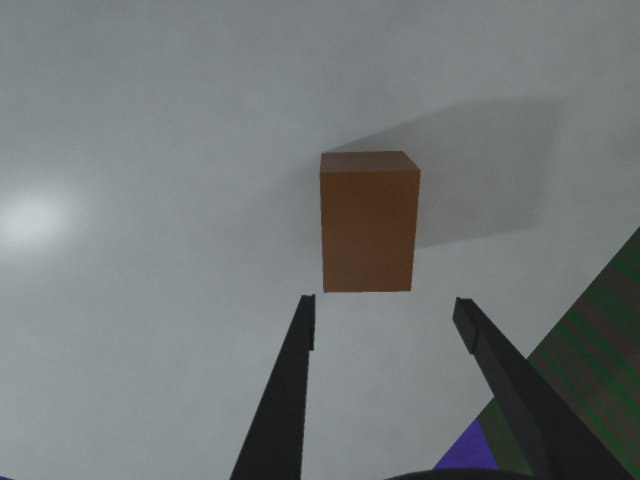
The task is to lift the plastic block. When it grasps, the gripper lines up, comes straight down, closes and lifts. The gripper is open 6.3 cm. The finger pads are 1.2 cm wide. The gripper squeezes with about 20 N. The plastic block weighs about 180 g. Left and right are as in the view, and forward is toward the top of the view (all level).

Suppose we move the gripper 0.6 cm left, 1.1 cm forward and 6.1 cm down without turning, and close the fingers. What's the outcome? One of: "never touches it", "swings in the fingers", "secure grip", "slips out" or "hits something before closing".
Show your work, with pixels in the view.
Open fingertips: [308, 230] and [414, 232]
Their height above the table: 3.9 cm
Way in: clear.
The fingers overlap it by 1.3 cm from their tips.
Width at the pads: 5.2 cm
Once gripped, the pads press on it head-on.
Weight: about 180 g
Center of mass: [364, 219], 0.3 cm horizontally from the middle of where it's gripped
The pads can hold that.
Answer: secure grip

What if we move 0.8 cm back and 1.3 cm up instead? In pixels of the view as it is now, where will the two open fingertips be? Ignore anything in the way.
[314, 337] and [460, 341]

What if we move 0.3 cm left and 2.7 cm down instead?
[310, 275] and [431, 277]

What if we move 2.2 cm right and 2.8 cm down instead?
[359, 275] and [480, 277]

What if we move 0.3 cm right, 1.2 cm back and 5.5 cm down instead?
[324, 269] and [428, 271]
